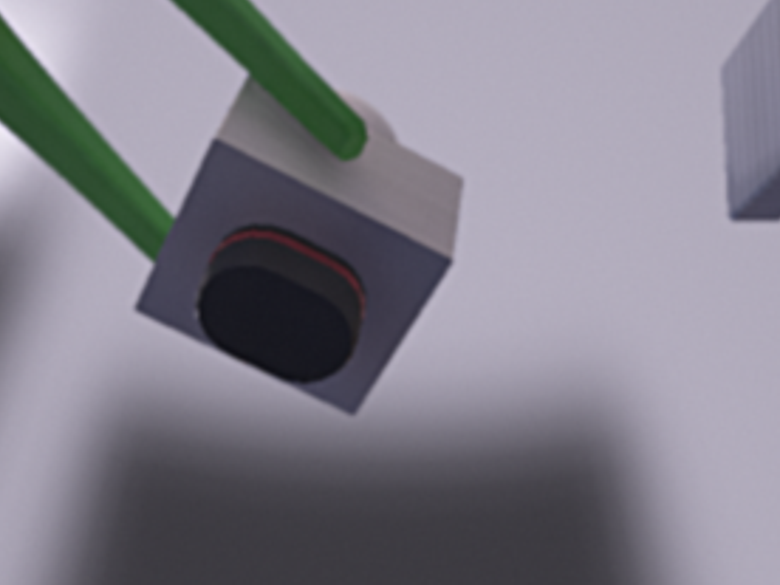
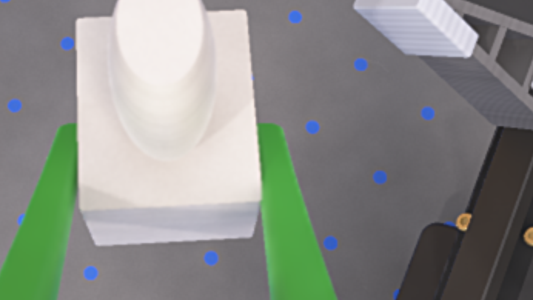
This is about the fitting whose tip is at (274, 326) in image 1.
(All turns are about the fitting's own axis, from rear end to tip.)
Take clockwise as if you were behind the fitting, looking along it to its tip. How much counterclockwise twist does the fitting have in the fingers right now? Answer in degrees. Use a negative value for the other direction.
3

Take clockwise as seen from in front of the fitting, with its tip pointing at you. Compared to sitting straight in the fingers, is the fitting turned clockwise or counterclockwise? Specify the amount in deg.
clockwise, 3°
